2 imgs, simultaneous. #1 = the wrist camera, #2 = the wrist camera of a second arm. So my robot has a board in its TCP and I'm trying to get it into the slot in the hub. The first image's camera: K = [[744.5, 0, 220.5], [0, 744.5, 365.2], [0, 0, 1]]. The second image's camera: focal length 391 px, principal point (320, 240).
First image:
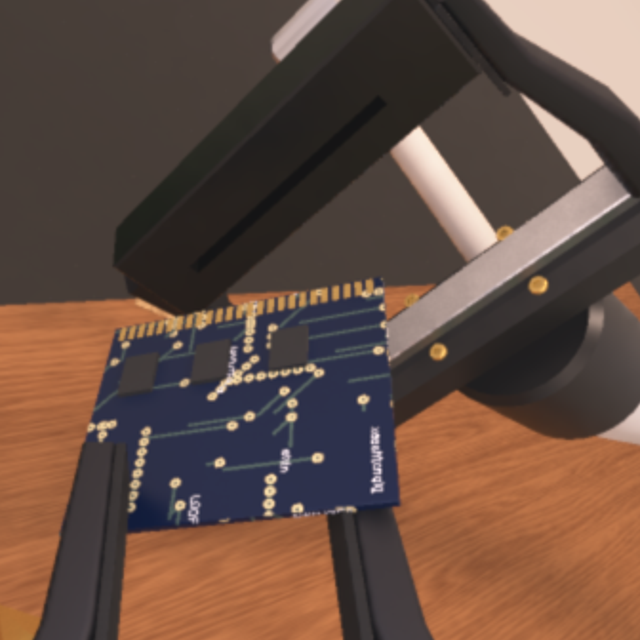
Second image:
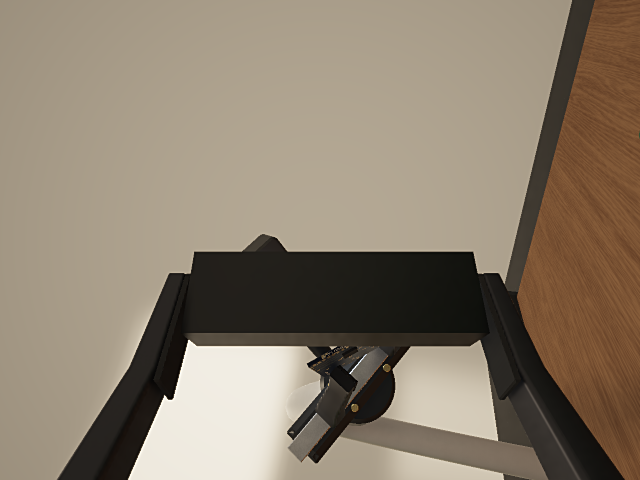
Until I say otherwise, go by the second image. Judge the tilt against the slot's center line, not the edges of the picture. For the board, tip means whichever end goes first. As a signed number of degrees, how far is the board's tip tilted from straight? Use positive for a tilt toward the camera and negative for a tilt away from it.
+6°

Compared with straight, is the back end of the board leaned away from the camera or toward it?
Away from the camera

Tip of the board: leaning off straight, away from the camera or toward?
Toward

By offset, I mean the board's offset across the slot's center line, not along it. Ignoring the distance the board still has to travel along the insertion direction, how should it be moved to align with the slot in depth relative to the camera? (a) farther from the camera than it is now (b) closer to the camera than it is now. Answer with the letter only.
b

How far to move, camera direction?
5.6 mm toward the camera.

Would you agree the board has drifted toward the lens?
No

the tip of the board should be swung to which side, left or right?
right

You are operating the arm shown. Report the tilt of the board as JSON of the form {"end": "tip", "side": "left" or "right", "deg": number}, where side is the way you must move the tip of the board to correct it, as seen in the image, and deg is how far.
{"end": "tip", "side": "right", "deg": 6}

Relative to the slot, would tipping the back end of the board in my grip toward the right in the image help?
No

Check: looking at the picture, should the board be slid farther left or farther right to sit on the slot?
Farther left

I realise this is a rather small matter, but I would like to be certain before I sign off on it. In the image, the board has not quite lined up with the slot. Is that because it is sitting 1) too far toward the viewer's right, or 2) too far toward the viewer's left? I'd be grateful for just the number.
1

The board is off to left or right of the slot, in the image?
Right
